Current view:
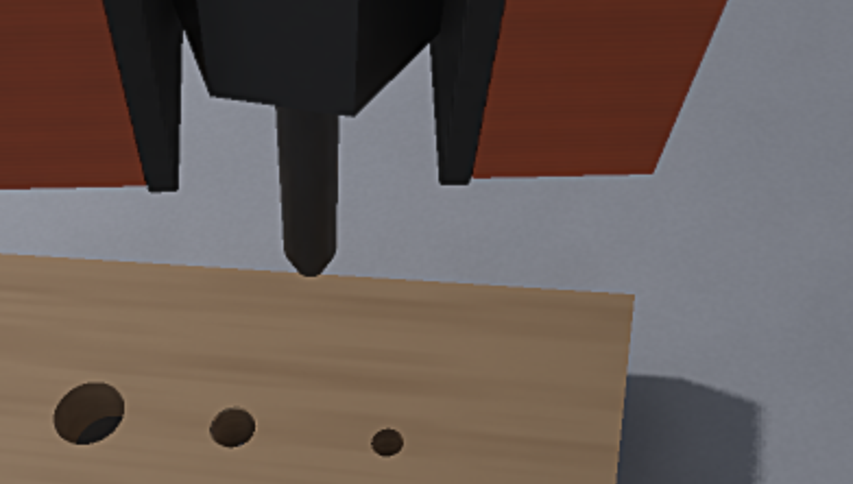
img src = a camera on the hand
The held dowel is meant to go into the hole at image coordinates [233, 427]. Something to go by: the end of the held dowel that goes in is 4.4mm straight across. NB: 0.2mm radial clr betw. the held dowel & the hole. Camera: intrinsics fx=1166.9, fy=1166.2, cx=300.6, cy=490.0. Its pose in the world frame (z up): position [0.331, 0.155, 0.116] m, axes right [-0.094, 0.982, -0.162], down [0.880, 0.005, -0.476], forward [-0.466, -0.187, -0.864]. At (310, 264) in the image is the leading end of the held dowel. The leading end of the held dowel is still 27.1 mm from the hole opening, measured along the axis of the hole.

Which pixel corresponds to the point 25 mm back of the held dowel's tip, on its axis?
(306, 57)
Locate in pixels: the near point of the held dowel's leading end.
(314, 276)
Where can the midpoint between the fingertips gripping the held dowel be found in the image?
(306, 78)
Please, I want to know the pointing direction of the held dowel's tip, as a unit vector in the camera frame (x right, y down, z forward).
[0.02, 0.36, 0.93]
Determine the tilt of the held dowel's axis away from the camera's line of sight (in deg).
32°
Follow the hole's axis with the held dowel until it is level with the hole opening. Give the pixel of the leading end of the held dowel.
(350, 429)
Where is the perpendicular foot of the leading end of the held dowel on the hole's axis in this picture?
(167, 265)
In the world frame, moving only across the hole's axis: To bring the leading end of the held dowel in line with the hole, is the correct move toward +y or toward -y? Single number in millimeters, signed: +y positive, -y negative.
-12.7
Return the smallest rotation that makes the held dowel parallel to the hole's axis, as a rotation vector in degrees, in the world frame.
[9, -7, 0]
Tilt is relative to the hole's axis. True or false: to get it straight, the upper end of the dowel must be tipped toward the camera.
False
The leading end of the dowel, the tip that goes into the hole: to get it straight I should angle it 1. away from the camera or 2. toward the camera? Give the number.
2
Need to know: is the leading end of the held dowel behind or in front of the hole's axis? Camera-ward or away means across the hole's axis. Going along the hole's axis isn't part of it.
in front
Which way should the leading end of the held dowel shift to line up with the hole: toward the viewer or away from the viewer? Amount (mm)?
away, 4.9 mm
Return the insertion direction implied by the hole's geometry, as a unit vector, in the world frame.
[0.00, 0.00, -1.00]
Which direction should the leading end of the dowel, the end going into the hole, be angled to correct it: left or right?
right
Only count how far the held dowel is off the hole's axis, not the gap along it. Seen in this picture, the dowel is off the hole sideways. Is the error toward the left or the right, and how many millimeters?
Toward the right, 11.8 mm
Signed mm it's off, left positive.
-11.8 mm
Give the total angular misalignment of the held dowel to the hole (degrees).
11°
